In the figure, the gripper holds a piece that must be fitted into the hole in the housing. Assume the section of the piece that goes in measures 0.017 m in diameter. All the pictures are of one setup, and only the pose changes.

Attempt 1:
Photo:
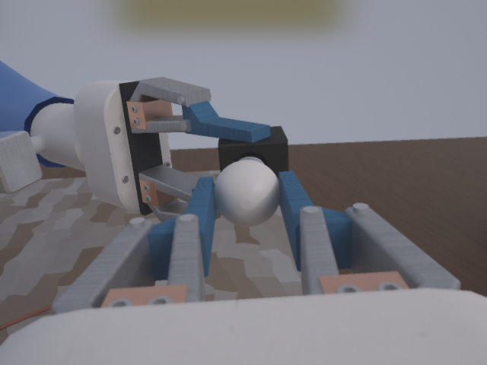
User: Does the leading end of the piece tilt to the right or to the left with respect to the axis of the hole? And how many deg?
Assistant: 3° right

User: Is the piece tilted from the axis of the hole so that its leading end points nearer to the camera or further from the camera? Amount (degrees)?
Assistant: 4° further

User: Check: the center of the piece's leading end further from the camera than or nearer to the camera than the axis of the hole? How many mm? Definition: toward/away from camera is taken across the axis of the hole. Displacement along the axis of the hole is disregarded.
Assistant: 0 mm

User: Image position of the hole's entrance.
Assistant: (250, 168)

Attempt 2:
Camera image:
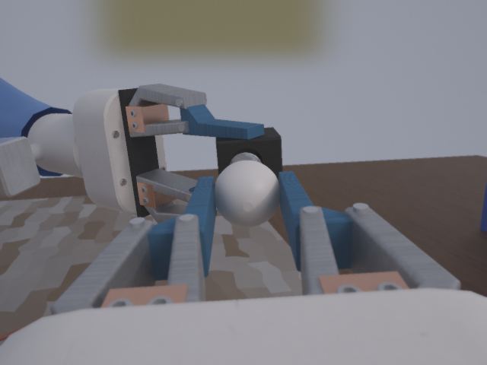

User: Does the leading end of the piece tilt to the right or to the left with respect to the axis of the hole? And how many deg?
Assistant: 2° right

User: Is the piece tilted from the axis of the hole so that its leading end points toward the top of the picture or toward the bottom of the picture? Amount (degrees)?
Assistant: 3° up

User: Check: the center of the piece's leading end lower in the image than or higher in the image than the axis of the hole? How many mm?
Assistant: 3 mm higher

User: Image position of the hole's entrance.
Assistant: (246, 164)

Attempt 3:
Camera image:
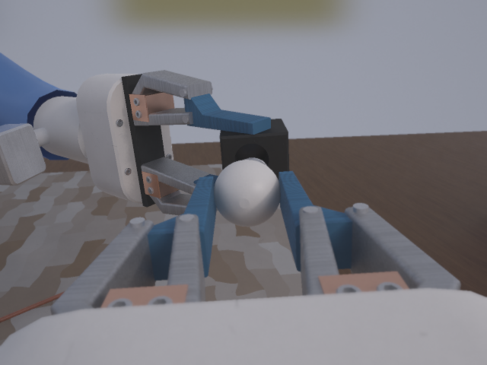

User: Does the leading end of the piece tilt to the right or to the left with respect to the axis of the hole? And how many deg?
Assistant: 5° right

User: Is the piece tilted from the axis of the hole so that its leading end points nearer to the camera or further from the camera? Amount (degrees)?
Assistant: 6° further

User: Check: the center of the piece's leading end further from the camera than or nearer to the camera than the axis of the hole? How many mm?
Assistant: 3 mm further

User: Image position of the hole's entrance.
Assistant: (251, 160)

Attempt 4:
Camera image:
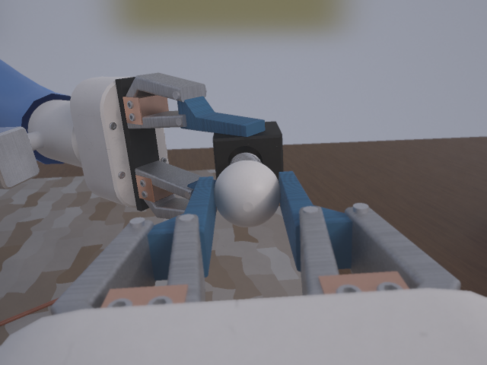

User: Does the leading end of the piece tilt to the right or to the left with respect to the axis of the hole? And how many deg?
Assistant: 0°

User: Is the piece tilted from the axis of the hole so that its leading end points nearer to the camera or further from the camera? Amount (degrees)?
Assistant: 0°

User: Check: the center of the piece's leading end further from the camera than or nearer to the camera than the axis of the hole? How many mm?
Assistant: 0 mm

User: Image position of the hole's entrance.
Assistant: (245, 163)

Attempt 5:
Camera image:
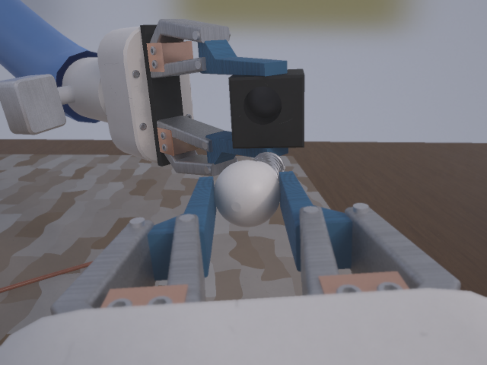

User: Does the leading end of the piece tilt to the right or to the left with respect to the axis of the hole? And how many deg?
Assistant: 12° right

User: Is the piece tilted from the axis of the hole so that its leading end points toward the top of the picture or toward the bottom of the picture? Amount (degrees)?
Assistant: 1° up

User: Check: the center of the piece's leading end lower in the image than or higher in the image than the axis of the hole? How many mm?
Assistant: 30 mm lower

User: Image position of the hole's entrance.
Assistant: (262, 105)
